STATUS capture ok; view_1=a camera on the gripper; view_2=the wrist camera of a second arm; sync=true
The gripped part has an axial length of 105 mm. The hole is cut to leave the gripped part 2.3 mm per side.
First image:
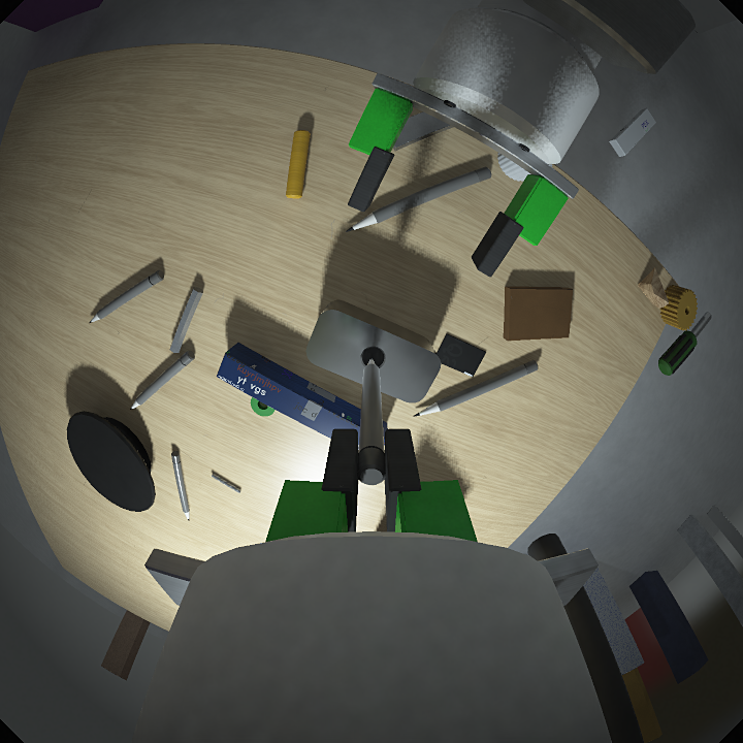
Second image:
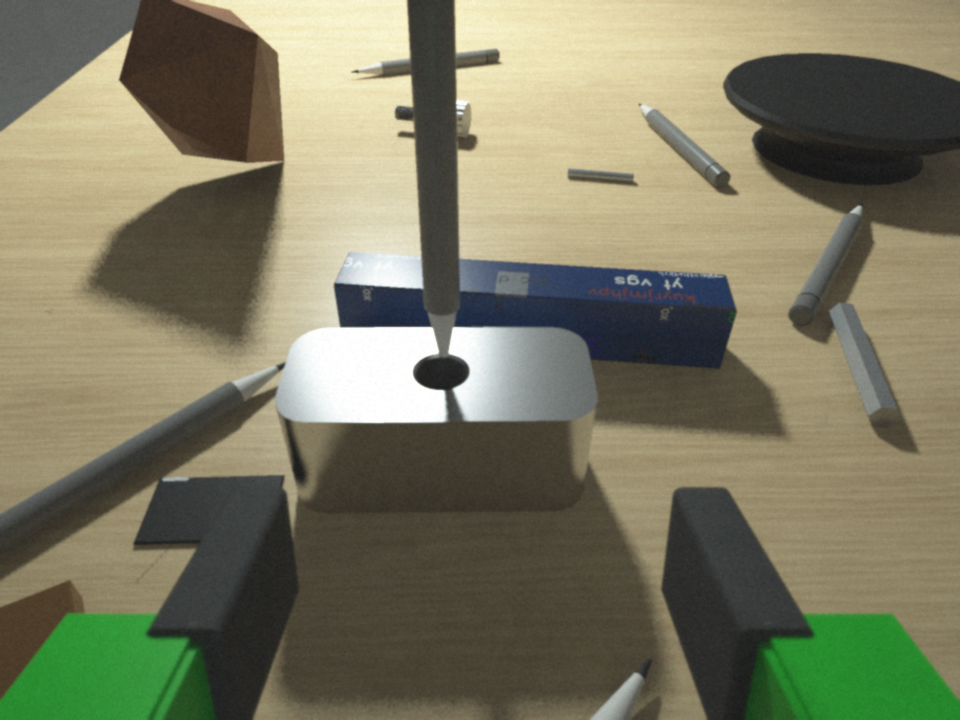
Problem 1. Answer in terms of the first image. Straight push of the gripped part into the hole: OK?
Yes. It's lined up and straight, so push it straight in.
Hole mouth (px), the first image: (373,358)
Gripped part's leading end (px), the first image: (371,358)
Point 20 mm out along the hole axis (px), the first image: (373,370)
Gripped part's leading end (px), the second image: (444,369)
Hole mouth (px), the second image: (441,371)
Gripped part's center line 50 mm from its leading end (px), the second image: (437,191)
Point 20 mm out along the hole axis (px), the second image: (438,308)
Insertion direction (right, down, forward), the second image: [-0.01, 0.77, 0.64]
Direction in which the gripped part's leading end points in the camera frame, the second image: [-0.01, 0.77, 0.64]
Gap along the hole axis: 0.2 mm
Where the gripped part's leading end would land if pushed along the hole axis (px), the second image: (444,369)
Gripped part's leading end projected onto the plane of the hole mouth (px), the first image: (371,358)

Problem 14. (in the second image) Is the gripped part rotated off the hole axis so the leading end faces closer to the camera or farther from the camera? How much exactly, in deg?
0°

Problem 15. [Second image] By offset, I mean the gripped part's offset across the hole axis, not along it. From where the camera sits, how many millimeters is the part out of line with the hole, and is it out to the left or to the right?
0.9 mm, to the right

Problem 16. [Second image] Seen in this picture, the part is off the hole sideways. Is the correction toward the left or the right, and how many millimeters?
Toward the left, 0.9 mm
